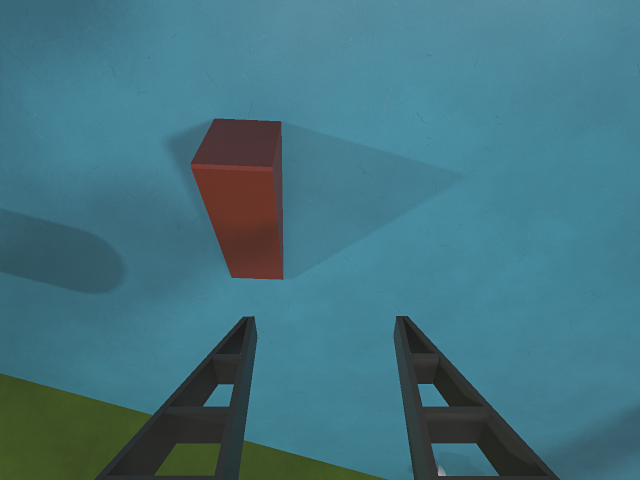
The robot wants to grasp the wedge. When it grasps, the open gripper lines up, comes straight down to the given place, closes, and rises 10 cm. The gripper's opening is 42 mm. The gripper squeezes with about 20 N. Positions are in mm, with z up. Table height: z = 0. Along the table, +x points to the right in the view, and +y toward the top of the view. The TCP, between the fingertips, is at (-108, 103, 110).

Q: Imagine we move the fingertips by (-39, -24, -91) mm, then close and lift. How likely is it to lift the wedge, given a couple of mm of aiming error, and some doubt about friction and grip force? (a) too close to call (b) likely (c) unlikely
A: b
